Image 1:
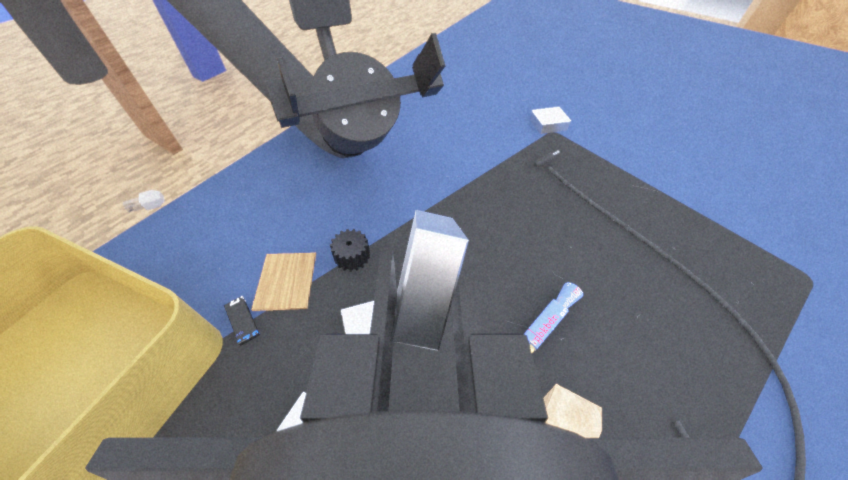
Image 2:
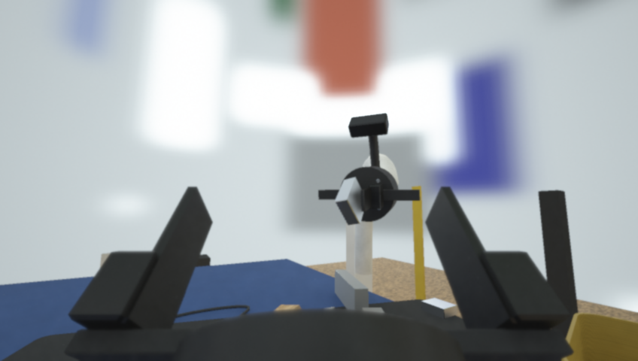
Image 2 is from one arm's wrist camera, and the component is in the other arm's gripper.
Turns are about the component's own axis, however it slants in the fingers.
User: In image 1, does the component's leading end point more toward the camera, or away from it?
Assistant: away
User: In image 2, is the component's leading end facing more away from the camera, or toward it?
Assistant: toward
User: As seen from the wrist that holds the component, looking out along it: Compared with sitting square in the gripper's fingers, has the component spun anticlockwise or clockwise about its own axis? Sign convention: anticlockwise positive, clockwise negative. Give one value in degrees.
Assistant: -13
